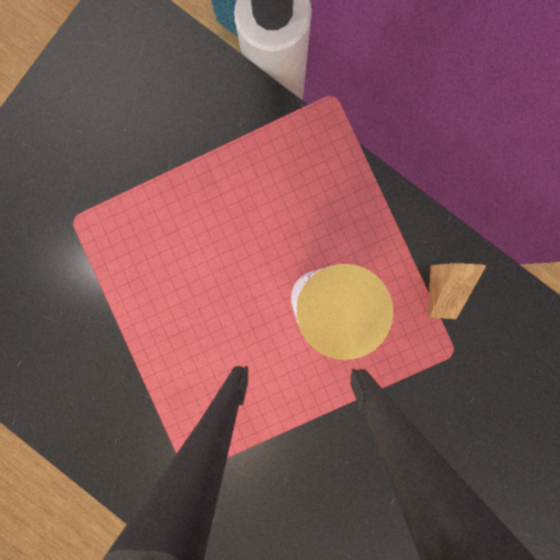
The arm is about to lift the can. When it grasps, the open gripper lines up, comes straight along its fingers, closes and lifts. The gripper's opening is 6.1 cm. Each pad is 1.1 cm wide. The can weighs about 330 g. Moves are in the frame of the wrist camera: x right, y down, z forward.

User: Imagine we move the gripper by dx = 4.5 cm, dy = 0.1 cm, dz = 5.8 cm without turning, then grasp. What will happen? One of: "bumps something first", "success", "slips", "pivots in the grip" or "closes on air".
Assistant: slips
